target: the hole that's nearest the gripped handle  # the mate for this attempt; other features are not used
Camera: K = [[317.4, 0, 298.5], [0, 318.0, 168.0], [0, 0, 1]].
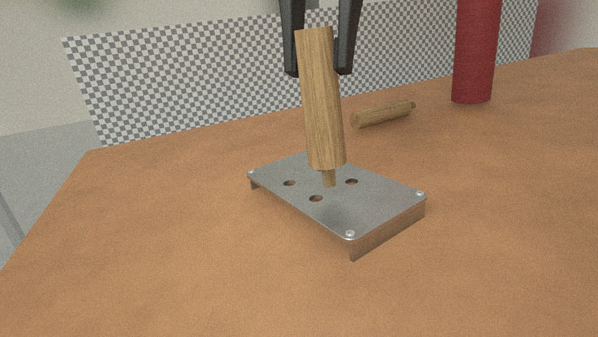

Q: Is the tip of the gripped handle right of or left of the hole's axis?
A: Right

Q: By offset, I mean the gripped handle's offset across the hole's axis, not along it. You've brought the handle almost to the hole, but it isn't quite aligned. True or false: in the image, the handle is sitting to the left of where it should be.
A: False
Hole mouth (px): (315, 198)
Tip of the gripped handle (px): (329, 184)
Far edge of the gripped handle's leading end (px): (329, 181)
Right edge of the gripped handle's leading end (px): (336, 184)
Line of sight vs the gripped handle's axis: 63 deg
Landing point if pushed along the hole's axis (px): (331, 198)
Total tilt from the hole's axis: 1 deg
